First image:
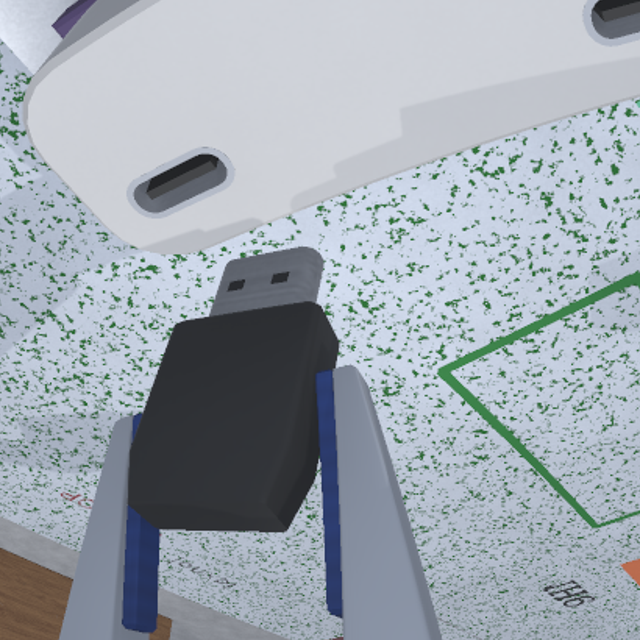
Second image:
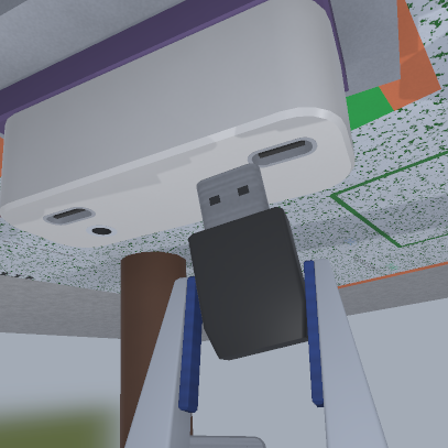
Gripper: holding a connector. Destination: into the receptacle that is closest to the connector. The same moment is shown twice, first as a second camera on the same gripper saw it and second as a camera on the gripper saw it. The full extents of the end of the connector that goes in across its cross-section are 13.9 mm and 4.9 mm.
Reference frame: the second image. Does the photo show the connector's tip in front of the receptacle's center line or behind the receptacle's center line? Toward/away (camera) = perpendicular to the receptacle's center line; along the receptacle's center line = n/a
In front
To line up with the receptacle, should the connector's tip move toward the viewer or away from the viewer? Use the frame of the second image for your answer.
Away
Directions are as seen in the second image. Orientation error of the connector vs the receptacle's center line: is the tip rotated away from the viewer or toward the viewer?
Away
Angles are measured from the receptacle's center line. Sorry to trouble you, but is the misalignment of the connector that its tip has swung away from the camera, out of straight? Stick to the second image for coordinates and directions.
Yes
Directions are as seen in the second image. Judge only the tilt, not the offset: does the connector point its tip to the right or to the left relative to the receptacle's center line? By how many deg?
Left, 7 degrees
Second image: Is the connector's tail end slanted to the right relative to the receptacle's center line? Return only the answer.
Yes
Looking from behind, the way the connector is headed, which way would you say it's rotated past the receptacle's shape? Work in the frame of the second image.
Clockwise.
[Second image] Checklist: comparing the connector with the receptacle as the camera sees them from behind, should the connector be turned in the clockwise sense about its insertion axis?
No
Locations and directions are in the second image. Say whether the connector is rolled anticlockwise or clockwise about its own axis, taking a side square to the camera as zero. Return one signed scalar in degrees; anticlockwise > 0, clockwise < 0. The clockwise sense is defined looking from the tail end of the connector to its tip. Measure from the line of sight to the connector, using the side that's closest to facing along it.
13
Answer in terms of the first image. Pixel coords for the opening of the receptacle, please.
(179, 184)
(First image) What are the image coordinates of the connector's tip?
(273, 264)
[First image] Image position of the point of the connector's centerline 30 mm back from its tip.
(220, 460)
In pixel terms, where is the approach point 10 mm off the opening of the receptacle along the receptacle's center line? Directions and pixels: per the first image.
(166, 227)
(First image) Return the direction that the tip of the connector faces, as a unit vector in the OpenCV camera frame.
[0.22, -0.84, 0.49]
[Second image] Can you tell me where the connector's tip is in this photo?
(227, 177)
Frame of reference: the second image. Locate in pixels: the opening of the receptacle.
(281, 153)
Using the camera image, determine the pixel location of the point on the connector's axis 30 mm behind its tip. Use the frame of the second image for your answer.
(257, 314)
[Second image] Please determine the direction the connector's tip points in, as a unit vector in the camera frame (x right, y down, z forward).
[-0.20, -0.94, 0.26]
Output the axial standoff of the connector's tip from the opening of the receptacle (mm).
9.7 mm
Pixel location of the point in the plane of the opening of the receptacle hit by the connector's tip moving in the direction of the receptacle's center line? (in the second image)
(224, 136)
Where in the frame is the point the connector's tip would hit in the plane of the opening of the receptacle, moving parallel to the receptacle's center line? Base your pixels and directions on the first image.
(278, 221)
